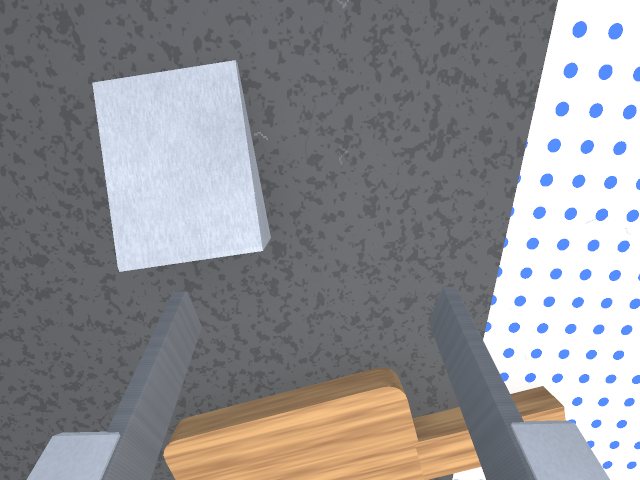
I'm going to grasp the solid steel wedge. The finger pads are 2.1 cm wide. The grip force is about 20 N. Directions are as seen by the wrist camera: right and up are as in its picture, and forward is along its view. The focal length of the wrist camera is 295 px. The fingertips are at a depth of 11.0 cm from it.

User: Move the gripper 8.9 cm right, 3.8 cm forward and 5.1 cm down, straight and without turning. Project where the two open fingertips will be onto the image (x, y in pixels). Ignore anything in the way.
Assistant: [406, 393] and [583, 389]

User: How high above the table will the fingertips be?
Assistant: 1.1 cm

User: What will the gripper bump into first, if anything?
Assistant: The cutting board

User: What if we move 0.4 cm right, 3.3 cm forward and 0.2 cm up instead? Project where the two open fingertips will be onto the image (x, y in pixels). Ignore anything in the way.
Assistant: [231, 288] and [415, 285]

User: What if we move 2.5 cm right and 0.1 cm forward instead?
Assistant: [264, 308] and [500, 304]
